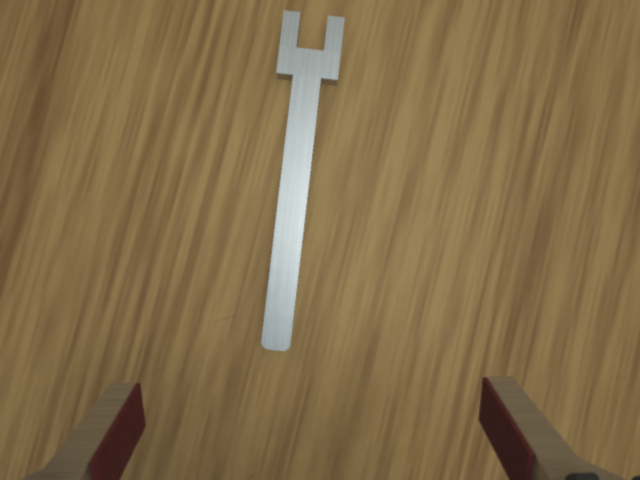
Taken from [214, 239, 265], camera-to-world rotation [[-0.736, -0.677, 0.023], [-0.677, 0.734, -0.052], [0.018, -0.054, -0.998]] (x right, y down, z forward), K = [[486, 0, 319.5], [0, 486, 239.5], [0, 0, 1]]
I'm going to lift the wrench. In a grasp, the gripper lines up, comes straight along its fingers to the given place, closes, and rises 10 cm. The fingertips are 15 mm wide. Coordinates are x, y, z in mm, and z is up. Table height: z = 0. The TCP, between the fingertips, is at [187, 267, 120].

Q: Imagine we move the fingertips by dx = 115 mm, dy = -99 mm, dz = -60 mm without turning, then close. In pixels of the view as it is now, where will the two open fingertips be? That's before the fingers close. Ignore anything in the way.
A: [156, 9] and [386, 8]

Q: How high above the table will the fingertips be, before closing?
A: 60 mm

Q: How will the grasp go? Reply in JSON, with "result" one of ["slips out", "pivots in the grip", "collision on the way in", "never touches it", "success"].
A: {"result": "never touches it"}

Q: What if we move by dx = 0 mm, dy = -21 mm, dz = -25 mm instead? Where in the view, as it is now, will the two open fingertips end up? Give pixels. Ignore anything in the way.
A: [211, 338] and [495, 333]

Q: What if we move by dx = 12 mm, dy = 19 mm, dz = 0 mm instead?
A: [66, 425] and [405, 418]

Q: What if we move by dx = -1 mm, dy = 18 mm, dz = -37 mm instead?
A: [147, 415] and [416, 410]

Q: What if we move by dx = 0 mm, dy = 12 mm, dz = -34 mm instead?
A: [154, 402] and [427, 397]
